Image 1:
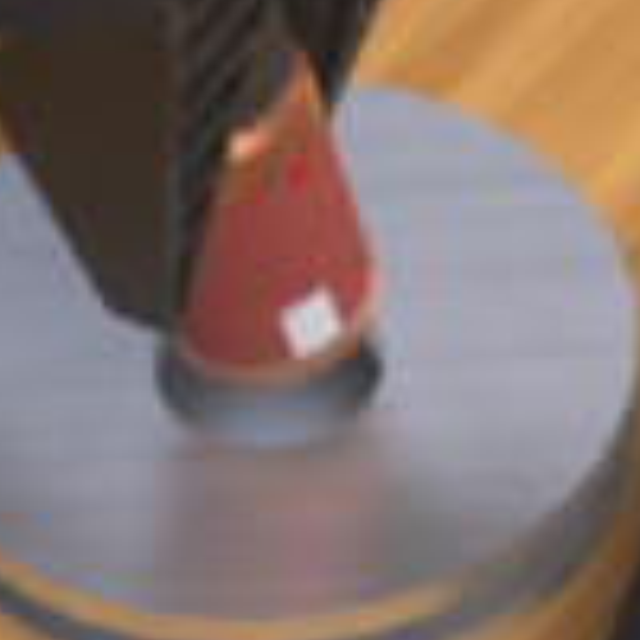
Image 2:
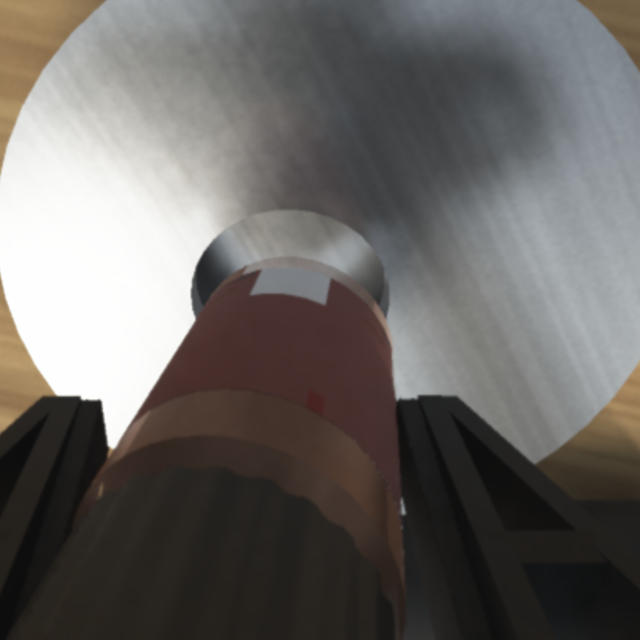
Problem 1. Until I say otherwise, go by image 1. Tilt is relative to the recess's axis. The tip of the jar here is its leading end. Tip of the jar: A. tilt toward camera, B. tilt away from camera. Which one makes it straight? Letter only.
A
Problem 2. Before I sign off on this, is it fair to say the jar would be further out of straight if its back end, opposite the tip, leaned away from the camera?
No
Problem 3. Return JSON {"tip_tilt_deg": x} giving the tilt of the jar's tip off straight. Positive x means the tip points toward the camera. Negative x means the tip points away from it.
{"tip_tilt_deg": -2.2}
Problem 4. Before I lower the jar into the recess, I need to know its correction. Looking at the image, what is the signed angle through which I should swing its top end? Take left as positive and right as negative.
-11.7°
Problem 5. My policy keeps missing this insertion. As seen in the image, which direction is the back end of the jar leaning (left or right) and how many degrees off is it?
Left, 11.7 degrees
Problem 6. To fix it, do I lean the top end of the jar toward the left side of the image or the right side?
Right side
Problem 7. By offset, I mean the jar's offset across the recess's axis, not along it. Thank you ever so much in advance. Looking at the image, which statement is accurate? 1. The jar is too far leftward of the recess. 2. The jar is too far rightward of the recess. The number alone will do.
2
